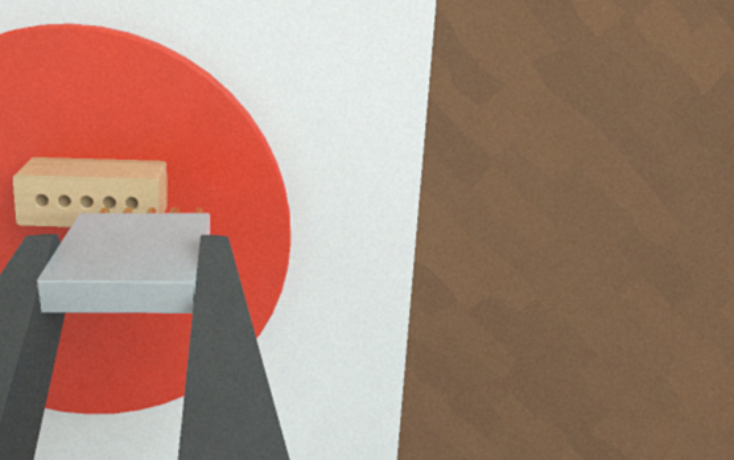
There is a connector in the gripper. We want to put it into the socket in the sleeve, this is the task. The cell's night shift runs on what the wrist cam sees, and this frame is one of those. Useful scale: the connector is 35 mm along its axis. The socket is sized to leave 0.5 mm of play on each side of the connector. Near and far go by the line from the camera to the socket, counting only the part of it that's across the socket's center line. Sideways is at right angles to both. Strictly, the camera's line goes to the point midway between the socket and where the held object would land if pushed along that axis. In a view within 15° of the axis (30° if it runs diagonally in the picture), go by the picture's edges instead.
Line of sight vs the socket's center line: 28°
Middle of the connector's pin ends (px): (151, 211)
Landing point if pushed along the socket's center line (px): (157, 198)
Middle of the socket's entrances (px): (86, 202)
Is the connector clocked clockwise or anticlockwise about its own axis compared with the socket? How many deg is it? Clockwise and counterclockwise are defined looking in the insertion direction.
Anticlockwise, 1°
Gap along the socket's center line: 7 mm
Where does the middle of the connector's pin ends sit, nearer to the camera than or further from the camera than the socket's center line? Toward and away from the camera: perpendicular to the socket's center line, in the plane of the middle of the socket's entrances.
Nearer
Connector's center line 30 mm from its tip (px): (122, 283)
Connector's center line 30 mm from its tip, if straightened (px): (120, 283)
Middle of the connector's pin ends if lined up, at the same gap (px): (77, 215)
